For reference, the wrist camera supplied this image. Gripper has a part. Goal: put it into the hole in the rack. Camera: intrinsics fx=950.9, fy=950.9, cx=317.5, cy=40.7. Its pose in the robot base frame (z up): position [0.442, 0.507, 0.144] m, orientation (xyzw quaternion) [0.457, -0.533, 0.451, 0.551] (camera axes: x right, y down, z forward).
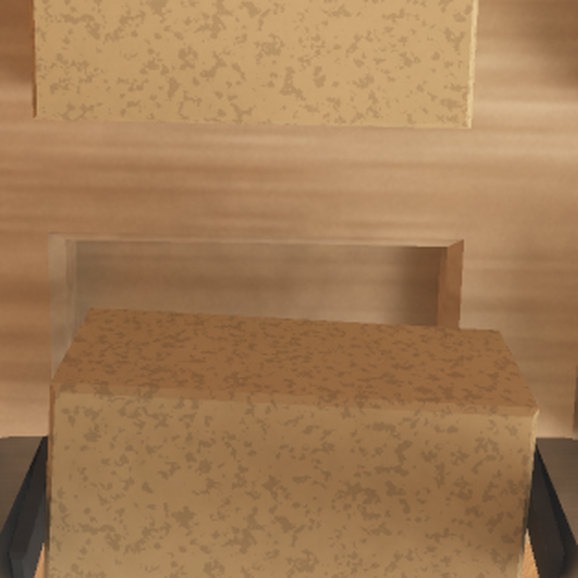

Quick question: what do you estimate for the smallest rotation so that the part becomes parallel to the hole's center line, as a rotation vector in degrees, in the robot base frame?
[-1, 0, 3]
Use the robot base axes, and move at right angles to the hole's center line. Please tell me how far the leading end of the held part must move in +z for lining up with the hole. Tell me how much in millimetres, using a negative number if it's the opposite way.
-5
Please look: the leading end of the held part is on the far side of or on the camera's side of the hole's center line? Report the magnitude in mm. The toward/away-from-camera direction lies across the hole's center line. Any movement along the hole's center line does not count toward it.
Far side, 5 mm
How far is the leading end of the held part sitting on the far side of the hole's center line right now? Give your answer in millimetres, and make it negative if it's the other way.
5
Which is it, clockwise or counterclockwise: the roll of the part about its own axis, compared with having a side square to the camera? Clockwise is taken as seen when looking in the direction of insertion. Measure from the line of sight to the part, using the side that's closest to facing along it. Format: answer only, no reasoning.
Clockwise
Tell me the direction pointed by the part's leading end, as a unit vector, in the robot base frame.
[-0.06, -1.00, -0.01]
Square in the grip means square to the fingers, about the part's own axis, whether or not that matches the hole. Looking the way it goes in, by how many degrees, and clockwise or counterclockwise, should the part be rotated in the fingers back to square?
It should be rotated 3° counterclockwise back to square.
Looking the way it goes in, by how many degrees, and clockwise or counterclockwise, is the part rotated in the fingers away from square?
It's rotated 3° clockwise away from square.
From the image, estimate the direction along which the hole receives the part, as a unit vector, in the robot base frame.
[0.00, -1.00, 0.00]
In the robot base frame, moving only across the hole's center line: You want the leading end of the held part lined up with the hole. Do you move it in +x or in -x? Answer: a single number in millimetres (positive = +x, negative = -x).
5
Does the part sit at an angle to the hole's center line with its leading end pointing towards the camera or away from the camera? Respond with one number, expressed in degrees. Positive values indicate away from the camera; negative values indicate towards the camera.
3
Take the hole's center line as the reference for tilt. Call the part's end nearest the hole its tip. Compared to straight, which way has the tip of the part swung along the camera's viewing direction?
Away from the camera
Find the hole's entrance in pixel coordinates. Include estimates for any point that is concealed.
(255, 346)
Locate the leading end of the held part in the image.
(289, 420)
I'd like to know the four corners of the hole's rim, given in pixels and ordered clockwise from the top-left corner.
(62, 244), (449, 252), (439, 444), (66, 438)
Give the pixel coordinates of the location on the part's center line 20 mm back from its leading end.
(288, 510)
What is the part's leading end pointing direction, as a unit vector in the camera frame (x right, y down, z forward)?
[-0.02, -0.12, 0.99]
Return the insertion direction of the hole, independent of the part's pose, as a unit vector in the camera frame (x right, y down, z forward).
[-0.01, -0.18, 0.98]
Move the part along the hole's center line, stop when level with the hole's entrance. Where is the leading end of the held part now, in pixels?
(290, 380)
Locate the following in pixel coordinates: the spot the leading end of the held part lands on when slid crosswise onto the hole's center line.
(250, 384)
